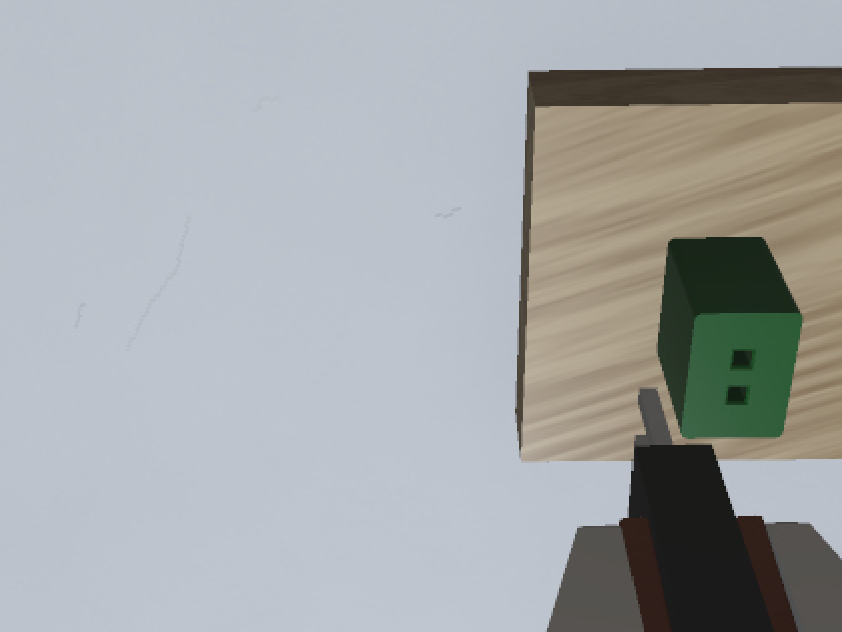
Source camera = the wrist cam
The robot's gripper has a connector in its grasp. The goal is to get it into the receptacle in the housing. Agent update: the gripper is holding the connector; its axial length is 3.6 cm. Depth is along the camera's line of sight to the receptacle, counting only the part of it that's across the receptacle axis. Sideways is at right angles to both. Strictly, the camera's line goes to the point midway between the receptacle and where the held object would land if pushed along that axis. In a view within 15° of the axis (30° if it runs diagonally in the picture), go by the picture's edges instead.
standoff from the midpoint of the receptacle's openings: 37.1 mm
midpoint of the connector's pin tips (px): (644, 419)
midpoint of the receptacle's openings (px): (739, 377)

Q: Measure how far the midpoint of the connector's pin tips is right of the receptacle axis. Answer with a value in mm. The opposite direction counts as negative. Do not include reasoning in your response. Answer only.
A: -10.3

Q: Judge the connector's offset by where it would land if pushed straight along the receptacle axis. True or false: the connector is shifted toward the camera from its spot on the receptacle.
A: True
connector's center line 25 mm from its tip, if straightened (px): (693, 610)
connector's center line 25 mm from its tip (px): (698, 615)
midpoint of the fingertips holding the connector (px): (683, 565)
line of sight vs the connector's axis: 36 degrees
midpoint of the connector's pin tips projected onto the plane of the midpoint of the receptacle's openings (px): (597, 233)
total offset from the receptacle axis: 26.5 mm
